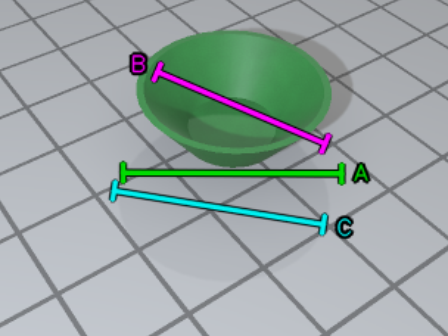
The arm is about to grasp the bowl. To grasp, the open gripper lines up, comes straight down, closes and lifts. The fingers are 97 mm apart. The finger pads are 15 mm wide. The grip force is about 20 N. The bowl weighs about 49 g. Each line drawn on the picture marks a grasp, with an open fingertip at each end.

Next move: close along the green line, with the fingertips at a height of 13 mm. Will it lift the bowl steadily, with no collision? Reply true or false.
false
